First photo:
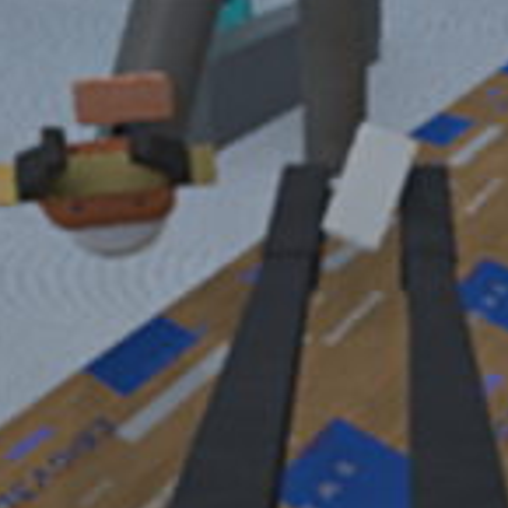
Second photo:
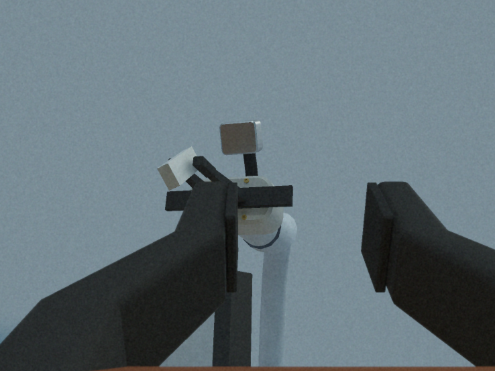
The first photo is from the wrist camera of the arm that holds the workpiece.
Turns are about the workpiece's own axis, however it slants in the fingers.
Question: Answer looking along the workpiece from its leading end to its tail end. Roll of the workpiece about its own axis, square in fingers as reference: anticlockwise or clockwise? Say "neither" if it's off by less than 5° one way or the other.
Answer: Anticlockwise
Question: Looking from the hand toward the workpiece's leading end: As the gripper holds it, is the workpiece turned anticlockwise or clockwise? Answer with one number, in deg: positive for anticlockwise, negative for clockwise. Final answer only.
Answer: -20
